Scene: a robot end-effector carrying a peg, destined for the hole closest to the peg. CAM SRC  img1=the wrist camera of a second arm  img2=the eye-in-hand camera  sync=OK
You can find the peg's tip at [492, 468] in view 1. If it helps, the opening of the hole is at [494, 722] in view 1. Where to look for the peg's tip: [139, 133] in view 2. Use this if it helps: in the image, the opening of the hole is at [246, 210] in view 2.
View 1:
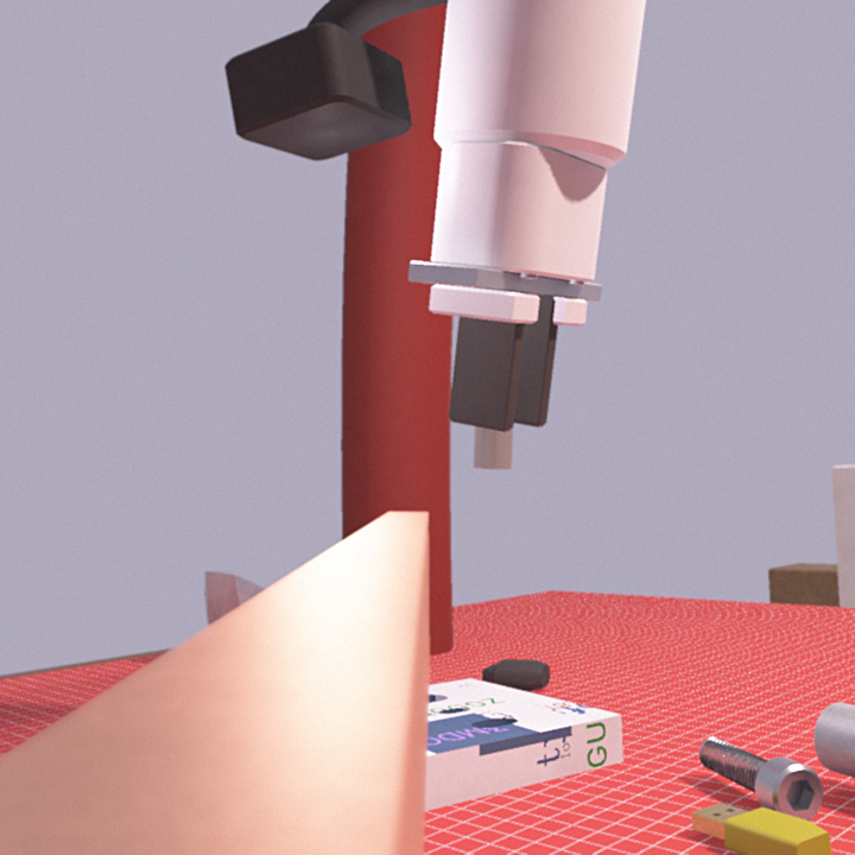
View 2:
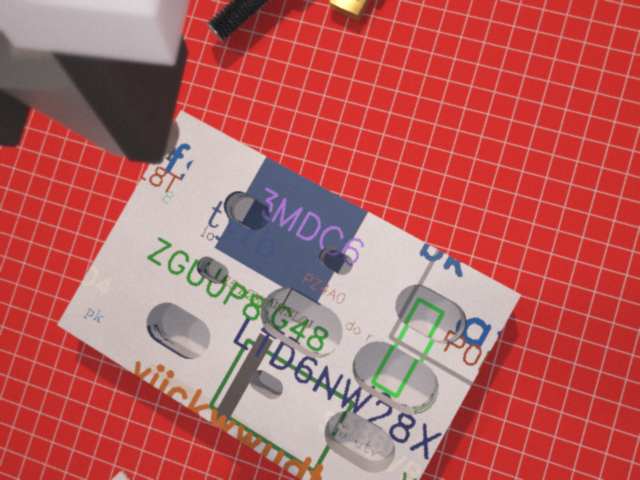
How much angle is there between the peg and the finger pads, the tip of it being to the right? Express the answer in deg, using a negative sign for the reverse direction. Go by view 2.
8
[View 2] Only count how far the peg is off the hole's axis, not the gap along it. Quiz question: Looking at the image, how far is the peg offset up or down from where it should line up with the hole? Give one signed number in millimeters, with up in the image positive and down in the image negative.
+2.4 mm
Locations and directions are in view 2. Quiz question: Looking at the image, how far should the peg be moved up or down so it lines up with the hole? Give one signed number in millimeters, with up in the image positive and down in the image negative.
-2.4 mm
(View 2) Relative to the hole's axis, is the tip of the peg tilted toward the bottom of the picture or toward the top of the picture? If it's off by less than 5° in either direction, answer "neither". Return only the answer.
neither
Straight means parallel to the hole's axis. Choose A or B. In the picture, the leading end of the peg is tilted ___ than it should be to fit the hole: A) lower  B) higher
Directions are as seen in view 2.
A
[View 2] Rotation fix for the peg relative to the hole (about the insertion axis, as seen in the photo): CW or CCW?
CW
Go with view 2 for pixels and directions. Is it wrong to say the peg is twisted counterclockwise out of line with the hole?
No
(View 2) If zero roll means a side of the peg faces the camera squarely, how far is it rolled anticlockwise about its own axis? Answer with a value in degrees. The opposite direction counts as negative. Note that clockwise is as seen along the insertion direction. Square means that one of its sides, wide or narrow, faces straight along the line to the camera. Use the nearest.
29
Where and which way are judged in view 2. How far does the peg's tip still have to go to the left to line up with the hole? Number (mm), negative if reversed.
-0.3
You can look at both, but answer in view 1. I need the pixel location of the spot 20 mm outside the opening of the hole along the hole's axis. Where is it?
[492, 660]
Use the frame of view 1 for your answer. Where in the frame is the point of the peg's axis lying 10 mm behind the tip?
[493, 438]
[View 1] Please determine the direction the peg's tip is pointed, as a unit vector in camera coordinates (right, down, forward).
[-0.04, 1.00, -0.08]
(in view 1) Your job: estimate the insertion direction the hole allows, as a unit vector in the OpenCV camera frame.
[0.03, 1.00, -0.06]
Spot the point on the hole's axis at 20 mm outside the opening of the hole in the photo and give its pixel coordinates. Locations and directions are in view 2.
[230, 200]
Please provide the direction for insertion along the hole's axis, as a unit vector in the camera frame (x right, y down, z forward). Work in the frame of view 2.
[0.12, 0.10, 0.99]
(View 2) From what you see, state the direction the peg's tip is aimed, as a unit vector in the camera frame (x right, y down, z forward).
[0.16, 0.15, 0.98]
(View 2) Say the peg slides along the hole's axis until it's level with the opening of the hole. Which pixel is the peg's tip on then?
[245, 203]
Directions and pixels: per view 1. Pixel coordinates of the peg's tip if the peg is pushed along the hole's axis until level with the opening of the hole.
[502, 723]
